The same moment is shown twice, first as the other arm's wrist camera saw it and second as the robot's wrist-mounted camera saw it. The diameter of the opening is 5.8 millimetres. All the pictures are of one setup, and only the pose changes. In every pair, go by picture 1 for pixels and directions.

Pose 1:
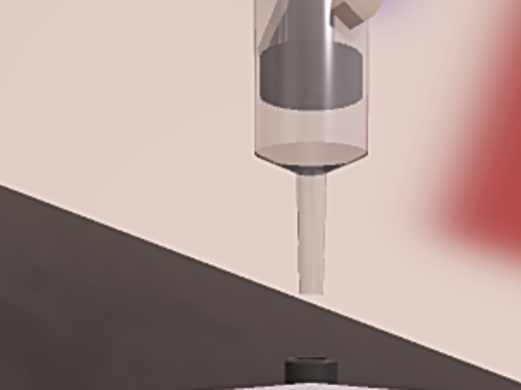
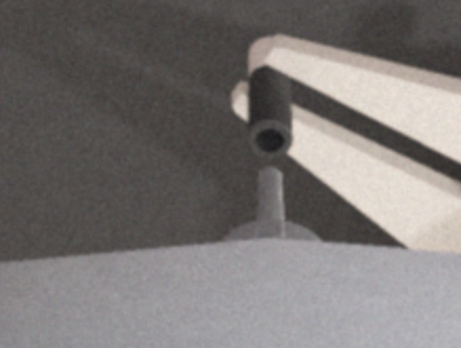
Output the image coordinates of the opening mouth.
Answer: [311, 358]
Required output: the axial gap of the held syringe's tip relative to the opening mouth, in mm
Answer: 11

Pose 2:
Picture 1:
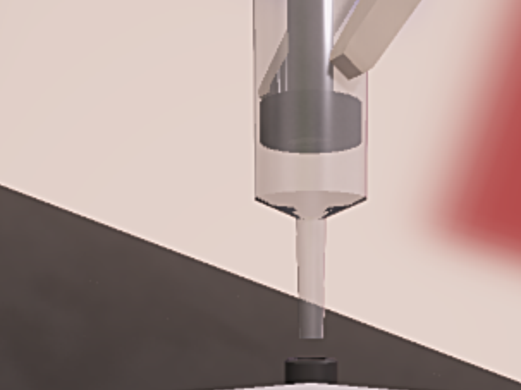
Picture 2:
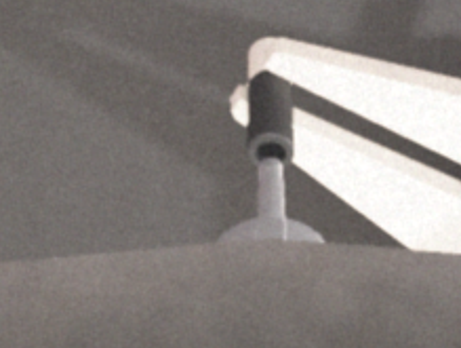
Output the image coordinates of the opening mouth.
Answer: [311, 358]
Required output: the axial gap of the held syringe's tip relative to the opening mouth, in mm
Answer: 4

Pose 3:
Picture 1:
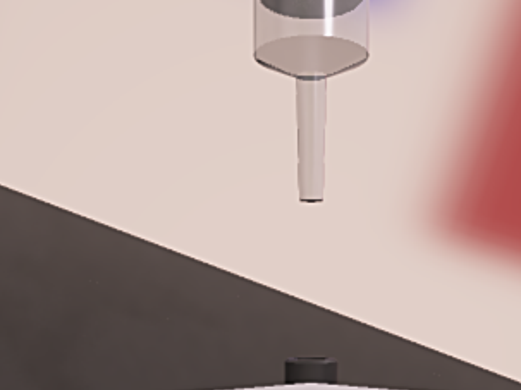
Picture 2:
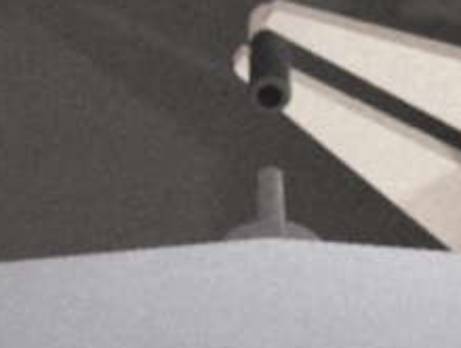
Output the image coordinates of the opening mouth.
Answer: [311, 358]
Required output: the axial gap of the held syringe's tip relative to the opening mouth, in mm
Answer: 26

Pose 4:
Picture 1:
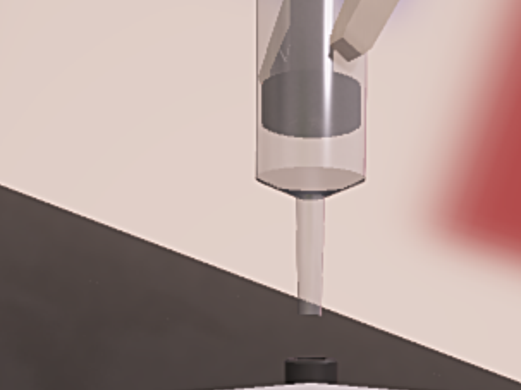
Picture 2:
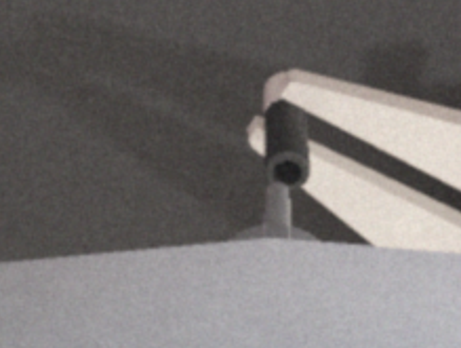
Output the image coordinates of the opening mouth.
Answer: [311, 358]
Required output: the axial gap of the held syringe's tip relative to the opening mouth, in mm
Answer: 7
